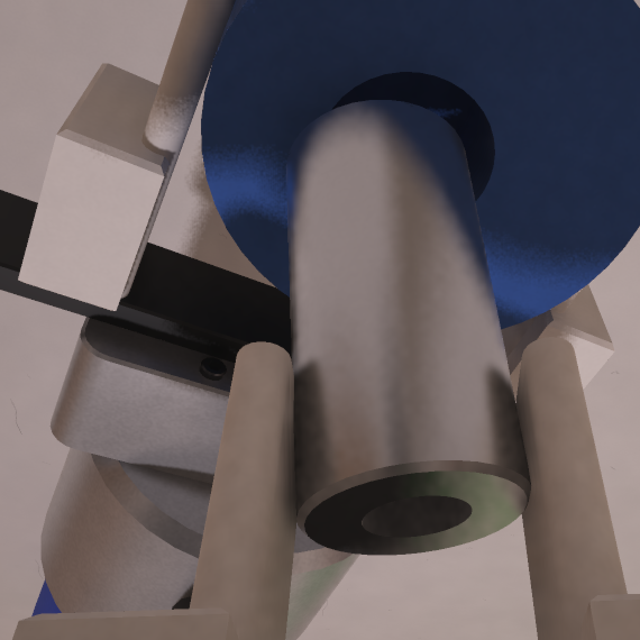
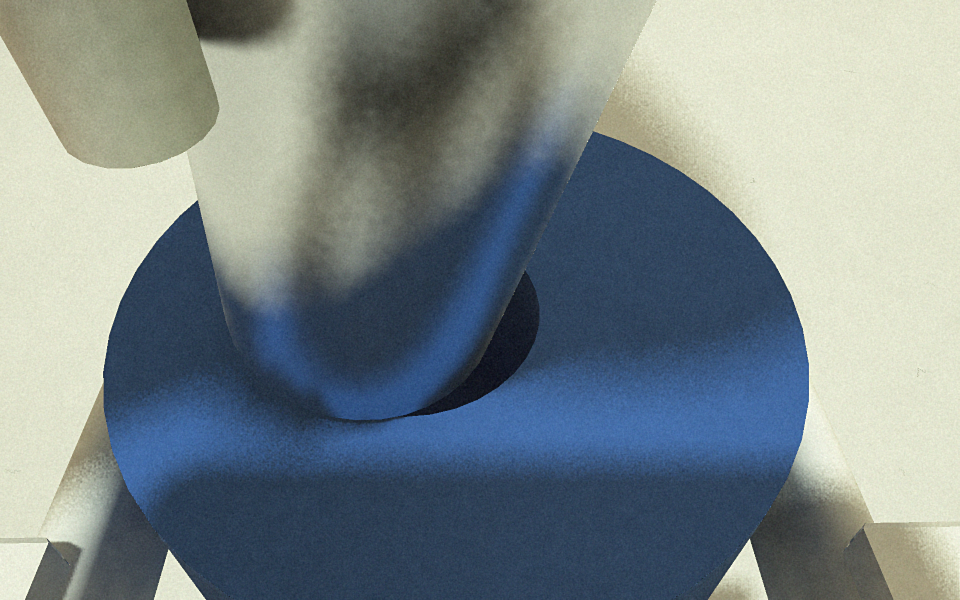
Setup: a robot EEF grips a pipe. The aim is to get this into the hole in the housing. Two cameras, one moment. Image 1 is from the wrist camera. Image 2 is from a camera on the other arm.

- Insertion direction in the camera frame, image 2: [-0.01, 0.67, 0.74]
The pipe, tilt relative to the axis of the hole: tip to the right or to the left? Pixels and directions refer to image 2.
Left
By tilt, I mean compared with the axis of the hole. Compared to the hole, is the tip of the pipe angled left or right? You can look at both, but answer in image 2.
Left.
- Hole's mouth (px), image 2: (411, 307)
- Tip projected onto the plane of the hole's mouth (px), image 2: (369, 321)
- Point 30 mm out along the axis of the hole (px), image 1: (418, 274)
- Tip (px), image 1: (377, 170)
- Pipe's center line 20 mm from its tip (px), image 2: (381, 159)
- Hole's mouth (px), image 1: (407, 158)
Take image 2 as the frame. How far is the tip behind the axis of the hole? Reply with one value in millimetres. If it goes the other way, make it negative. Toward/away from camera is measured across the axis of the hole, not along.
-1.2
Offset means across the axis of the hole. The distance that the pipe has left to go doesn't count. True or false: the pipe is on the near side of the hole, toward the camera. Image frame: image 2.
True
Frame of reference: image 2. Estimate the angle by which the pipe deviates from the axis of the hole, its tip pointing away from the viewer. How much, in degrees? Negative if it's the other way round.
15
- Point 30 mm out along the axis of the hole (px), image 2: (388, 36)
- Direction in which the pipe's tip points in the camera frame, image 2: [-0.20, 0.48, 0.85]
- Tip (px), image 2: (365, 291)
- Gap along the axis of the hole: 4.4 mm
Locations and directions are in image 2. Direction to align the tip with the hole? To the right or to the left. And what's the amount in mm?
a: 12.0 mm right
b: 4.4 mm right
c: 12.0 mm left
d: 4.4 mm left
b
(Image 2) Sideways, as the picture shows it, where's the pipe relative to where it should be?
Too far left
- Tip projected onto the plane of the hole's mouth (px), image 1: (377, 156)
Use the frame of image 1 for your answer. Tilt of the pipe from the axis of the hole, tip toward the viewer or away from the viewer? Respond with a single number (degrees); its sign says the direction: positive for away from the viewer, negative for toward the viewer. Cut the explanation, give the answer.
-17
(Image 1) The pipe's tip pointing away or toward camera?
toward
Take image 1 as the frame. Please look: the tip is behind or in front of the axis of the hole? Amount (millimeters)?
0.5 mm in front
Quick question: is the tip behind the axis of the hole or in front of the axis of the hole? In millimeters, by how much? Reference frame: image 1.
0.5 mm in front
